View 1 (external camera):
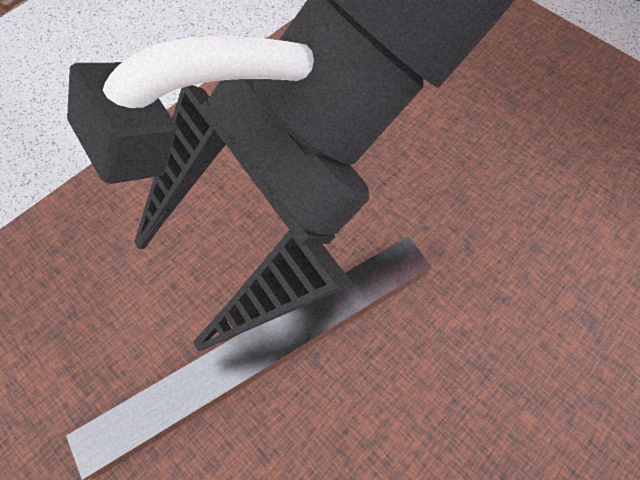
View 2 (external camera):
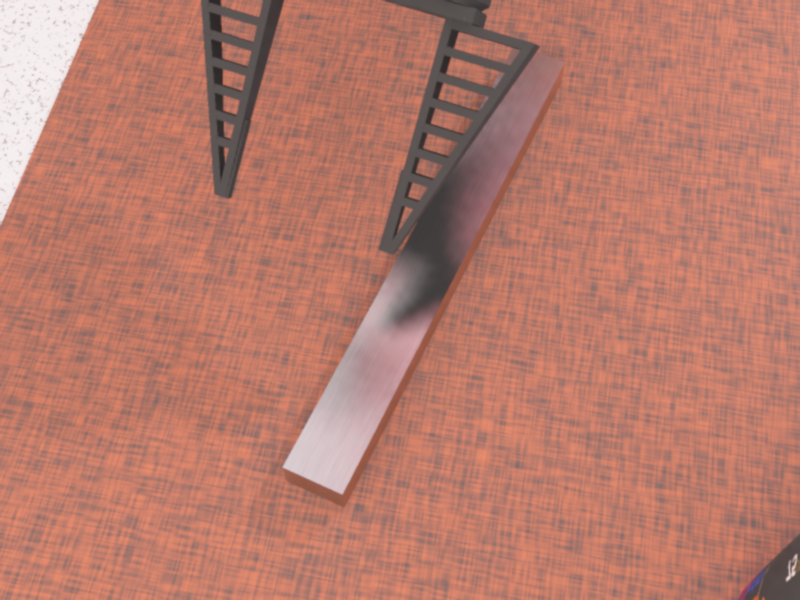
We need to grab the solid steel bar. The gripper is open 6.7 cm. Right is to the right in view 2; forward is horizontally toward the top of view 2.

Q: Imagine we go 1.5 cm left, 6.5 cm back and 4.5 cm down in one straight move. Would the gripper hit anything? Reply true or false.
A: true
